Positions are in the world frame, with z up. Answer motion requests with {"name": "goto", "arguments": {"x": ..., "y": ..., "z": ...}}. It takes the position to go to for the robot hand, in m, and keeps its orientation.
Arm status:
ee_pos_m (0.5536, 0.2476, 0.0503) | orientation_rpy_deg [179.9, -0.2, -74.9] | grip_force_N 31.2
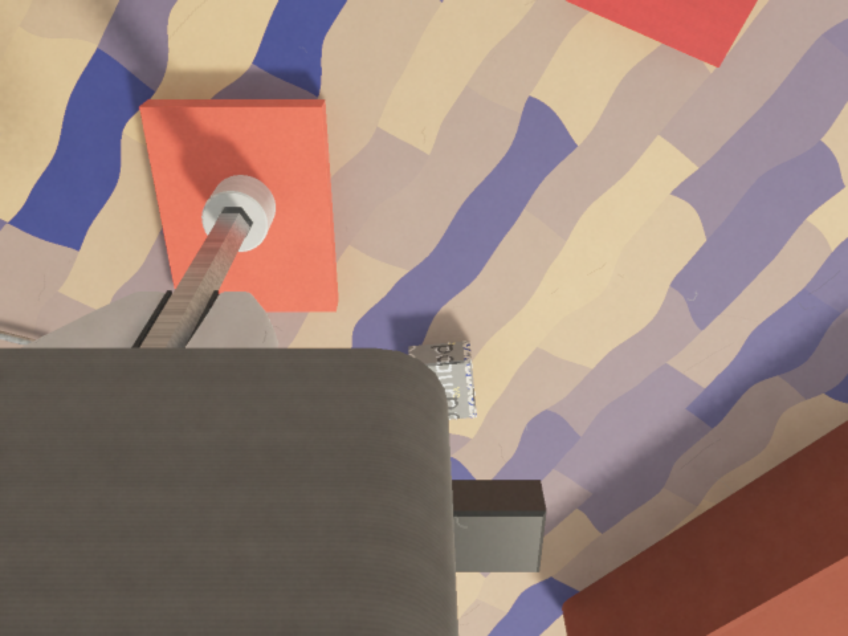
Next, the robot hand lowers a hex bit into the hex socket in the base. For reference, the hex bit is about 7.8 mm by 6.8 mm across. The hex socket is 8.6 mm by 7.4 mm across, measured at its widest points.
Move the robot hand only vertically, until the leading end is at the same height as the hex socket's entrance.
{"name": "goto", "arguments": {"x": 0.5536, "y": 0.2476, "z": 0.0486}}
